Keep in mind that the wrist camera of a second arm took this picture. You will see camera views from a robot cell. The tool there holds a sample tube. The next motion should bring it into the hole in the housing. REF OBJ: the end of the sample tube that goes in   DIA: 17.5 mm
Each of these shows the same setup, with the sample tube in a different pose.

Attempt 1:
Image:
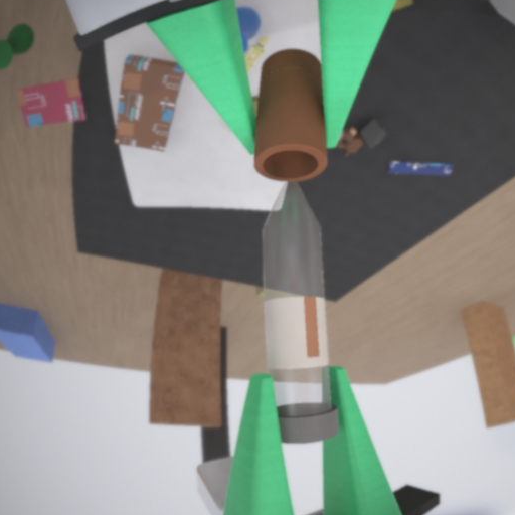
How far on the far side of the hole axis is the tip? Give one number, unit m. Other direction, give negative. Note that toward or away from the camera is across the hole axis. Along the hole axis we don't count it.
0.0000
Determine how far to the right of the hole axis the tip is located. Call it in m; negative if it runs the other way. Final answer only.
0.0000

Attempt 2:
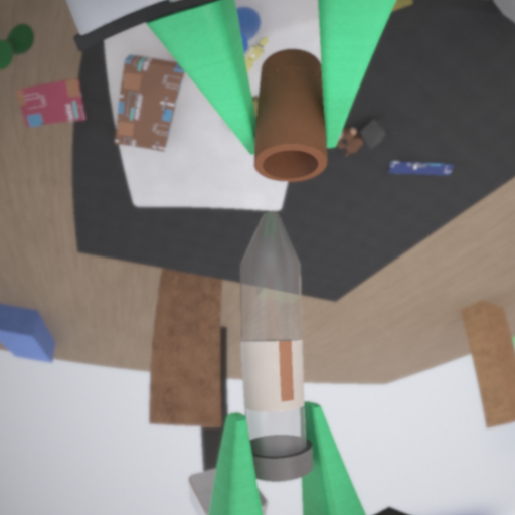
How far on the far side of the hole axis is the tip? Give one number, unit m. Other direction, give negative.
-0.0014
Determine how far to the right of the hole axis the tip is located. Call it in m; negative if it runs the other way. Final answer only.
-0.0060

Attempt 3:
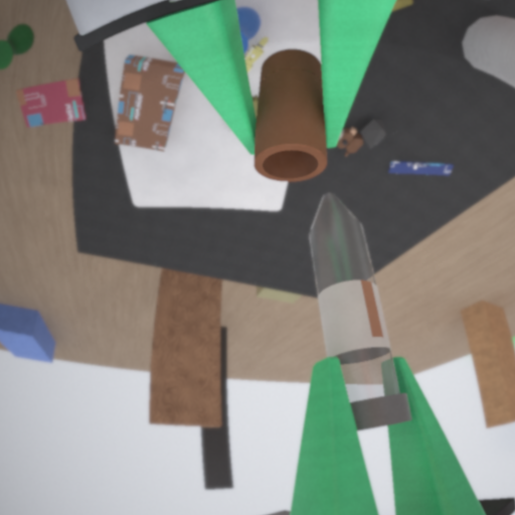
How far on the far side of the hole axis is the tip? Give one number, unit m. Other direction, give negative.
0.0102
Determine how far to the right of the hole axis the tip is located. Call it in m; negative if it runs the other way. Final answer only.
0.0126

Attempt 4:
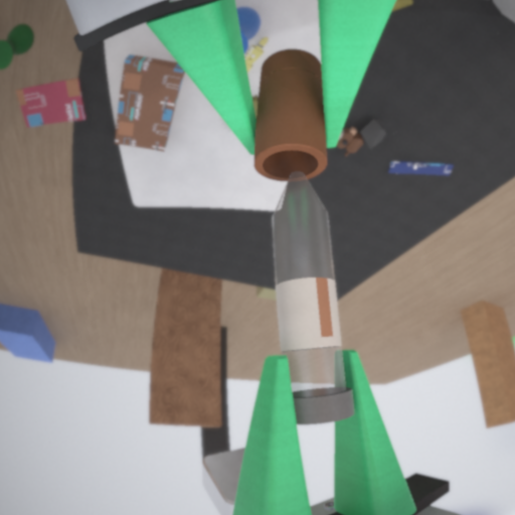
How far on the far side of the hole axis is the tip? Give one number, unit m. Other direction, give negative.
0.0022
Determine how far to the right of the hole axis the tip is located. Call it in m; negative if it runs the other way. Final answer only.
0.0022

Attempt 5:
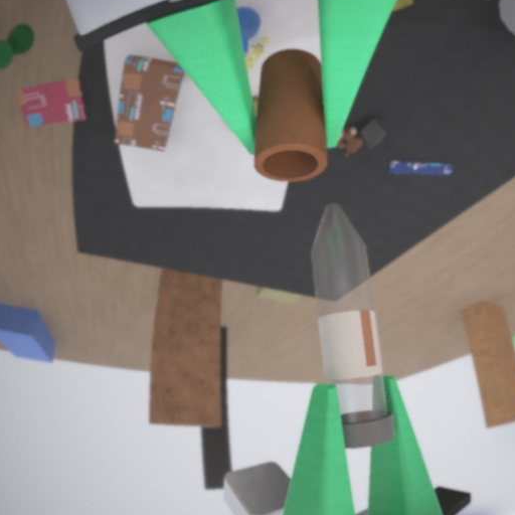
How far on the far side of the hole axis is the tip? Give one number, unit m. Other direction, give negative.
0.0089
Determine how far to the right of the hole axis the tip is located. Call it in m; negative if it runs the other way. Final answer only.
0.0136

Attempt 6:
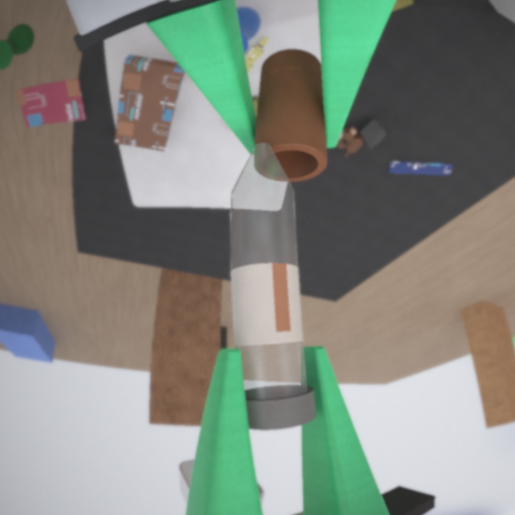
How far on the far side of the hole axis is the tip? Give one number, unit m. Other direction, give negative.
-0.0115
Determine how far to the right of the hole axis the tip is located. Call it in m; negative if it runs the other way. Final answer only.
-0.0086

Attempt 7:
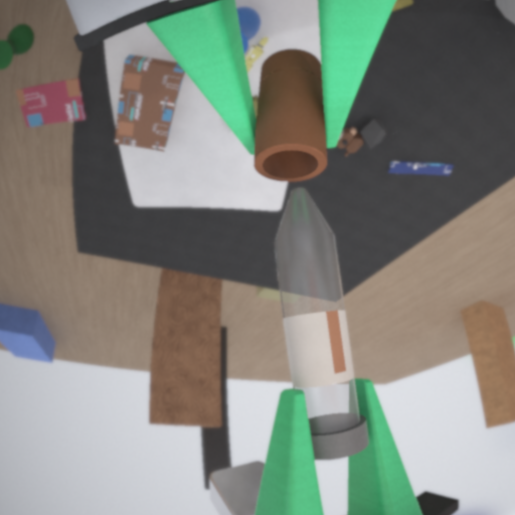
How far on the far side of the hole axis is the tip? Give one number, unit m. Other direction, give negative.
-0.0041
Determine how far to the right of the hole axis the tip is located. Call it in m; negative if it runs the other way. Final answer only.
0.0025

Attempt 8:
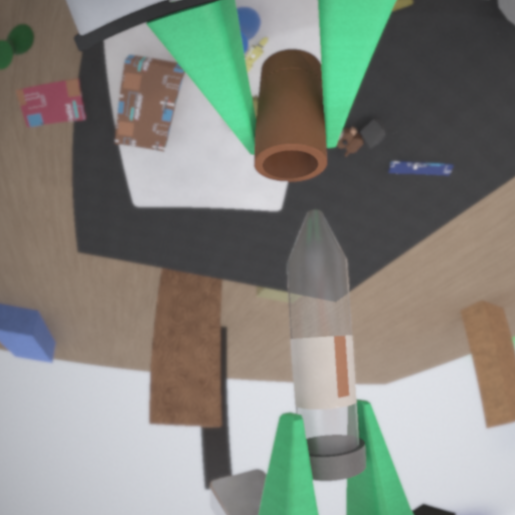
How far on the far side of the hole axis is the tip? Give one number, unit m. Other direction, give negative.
-0.0013
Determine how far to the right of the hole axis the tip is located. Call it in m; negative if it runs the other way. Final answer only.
0.0072
